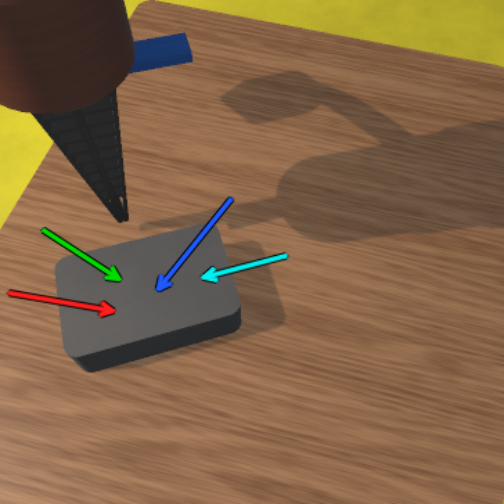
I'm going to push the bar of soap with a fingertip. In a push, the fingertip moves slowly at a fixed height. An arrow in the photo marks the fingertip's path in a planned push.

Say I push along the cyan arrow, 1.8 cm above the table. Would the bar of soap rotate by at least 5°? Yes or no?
No
